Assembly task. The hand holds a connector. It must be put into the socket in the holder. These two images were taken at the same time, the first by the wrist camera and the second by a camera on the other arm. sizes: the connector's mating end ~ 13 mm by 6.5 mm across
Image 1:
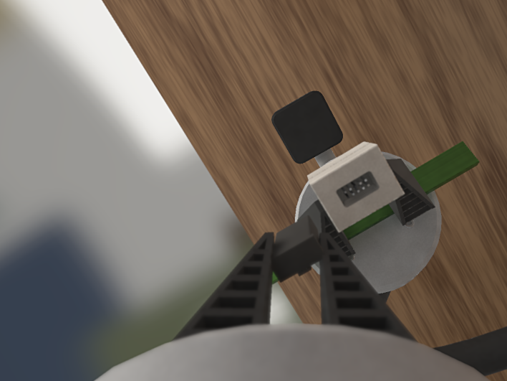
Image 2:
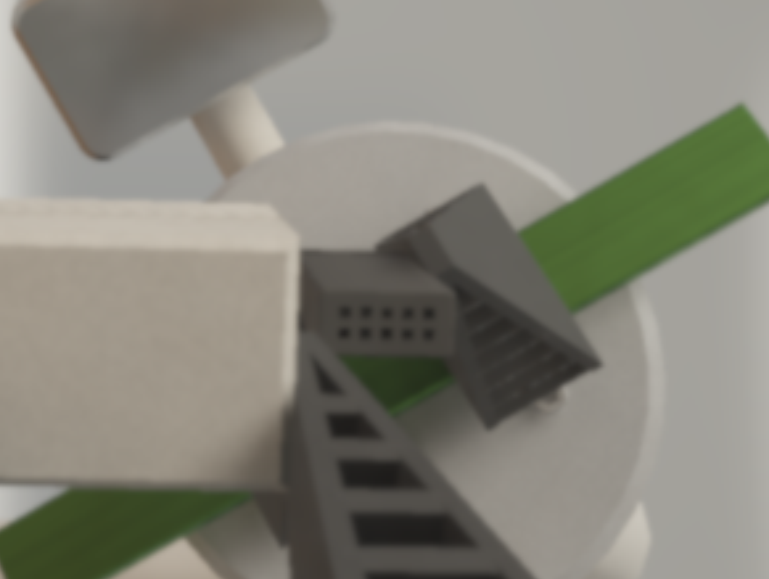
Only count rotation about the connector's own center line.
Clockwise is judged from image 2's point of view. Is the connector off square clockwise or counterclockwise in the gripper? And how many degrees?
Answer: 31° clockwise
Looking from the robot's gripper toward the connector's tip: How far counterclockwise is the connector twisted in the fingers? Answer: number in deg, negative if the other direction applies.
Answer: 31
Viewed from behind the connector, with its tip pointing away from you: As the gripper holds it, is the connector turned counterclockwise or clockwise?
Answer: Counterclockwise
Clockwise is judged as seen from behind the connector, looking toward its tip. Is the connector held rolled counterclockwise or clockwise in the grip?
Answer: Counterclockwise
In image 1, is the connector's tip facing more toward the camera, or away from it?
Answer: Away
